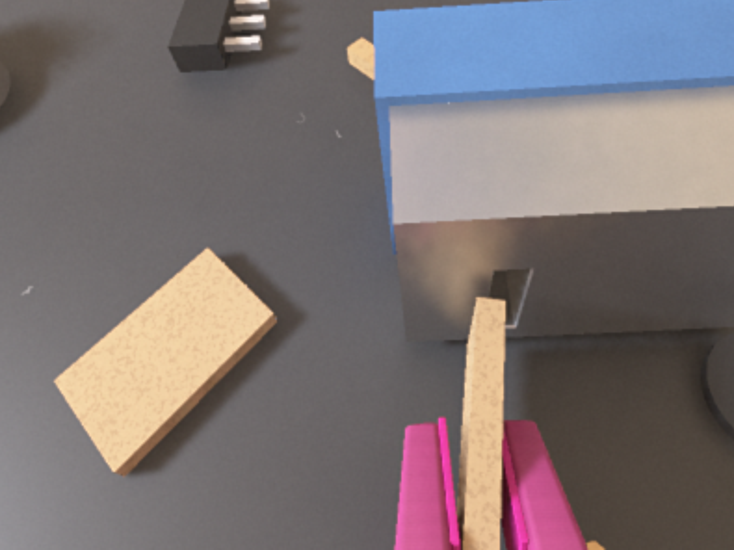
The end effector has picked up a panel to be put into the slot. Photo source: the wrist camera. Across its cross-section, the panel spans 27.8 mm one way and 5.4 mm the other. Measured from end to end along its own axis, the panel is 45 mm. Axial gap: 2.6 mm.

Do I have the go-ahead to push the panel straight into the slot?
No. Tilt the panel's back end 11° to the right, pivoting on its tip. Shift the panel 4.9 mm to the right and 4.4 mm toward the viewer. Then guide it straight in.
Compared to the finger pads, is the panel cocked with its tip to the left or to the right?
right
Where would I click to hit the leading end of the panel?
(484, 324)
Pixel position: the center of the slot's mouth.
(505, 301)
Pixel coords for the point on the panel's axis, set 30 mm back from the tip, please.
(476, 494)
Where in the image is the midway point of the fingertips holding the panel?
(469, 445)
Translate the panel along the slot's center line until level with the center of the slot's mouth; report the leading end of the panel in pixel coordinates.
(483, 312)
